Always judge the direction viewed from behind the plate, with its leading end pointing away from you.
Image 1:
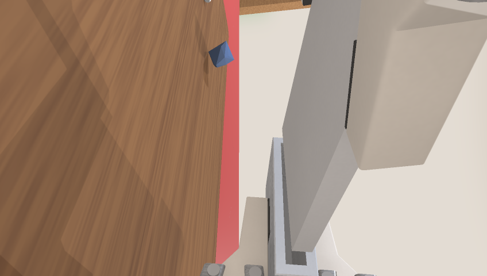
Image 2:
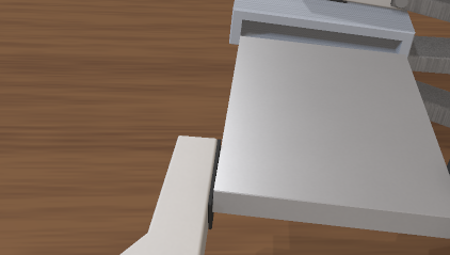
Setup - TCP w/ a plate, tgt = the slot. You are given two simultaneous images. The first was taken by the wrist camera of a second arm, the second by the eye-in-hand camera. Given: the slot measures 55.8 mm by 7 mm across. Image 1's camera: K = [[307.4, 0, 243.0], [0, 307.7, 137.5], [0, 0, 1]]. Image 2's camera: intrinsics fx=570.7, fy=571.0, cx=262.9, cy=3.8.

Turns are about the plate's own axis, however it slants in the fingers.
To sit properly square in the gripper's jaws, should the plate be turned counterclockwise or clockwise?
Counterclockwise
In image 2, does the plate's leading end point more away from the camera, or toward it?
Away
